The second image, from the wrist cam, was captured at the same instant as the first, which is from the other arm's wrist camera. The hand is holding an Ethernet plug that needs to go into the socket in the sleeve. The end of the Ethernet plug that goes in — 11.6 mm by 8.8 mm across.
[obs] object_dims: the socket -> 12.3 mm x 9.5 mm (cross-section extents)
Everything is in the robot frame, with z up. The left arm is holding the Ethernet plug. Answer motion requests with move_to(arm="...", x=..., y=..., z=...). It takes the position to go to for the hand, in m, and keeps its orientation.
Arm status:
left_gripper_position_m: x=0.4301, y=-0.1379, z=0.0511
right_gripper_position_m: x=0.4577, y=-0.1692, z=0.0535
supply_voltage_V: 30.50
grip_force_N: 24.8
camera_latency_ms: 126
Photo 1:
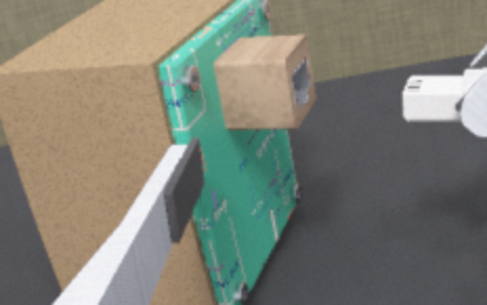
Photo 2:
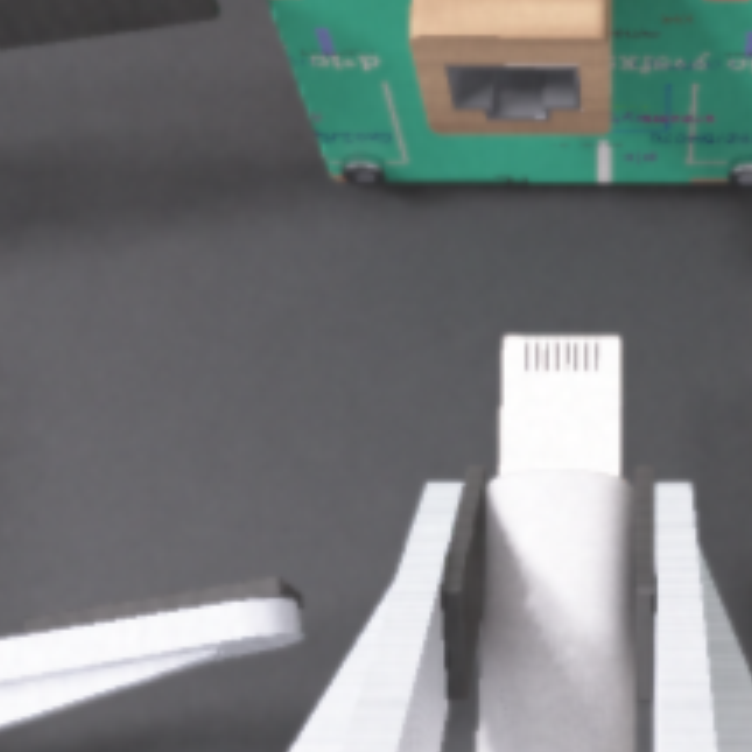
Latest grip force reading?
24.8 N

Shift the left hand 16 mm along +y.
move_to(arm="left", x=0.4301, y=-0.1219, z=0.0511)
